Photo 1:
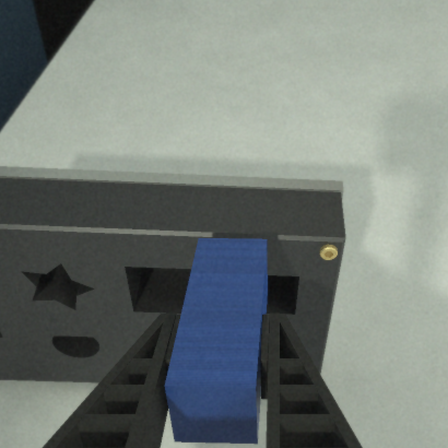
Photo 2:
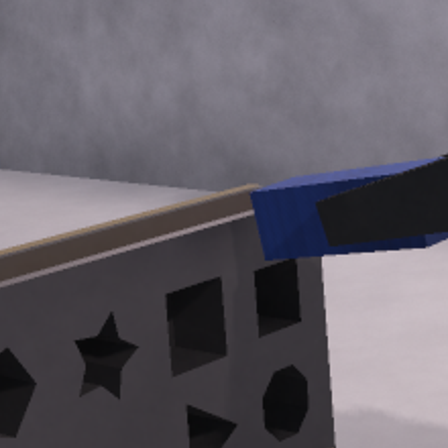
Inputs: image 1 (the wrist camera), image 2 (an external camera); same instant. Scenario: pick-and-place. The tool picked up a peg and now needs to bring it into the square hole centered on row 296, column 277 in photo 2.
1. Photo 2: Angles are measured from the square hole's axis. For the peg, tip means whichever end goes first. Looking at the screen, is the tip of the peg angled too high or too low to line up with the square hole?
Too low

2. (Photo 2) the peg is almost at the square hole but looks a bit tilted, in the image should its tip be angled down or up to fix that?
its tip should be angled up.

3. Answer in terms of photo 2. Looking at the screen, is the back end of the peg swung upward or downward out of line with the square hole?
upward

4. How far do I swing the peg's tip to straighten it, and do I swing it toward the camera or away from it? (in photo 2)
4°, toward the camera

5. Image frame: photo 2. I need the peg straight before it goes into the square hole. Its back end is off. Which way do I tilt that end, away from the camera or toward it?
Away from the camera.

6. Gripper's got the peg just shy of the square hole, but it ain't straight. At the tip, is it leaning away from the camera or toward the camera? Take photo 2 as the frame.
Away

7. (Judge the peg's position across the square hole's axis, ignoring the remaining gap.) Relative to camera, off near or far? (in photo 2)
Near

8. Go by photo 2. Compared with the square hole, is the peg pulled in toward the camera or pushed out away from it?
Pulled in

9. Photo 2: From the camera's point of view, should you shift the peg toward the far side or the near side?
The far side

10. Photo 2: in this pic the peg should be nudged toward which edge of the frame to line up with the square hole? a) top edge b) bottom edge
b

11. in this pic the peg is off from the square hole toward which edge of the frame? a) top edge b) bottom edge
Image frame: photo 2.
a

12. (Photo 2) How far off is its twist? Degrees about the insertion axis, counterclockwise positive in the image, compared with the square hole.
+3

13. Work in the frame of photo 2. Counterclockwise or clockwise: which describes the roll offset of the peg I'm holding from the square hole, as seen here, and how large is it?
Counterclockwise, 3°.
